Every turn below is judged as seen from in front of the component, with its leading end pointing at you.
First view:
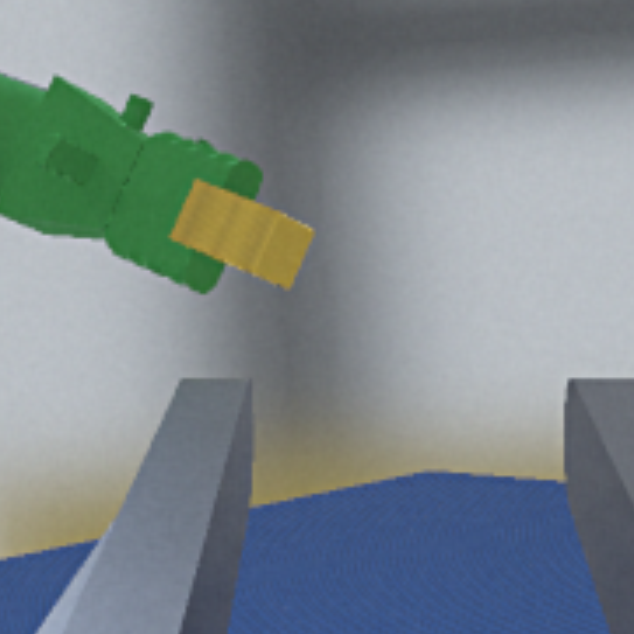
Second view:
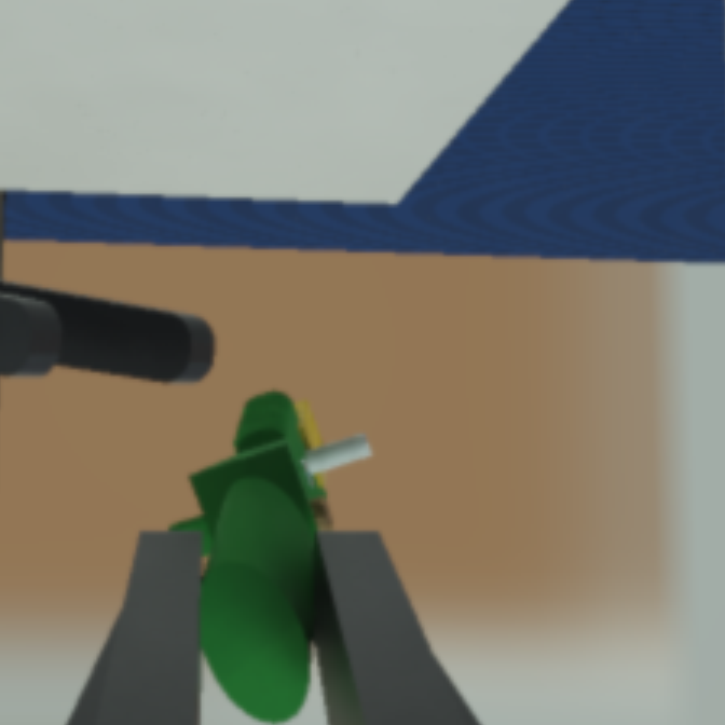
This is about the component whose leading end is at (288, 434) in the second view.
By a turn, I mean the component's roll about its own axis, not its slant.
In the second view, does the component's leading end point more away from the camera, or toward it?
away

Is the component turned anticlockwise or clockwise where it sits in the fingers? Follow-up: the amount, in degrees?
20.1 degrees clockwise
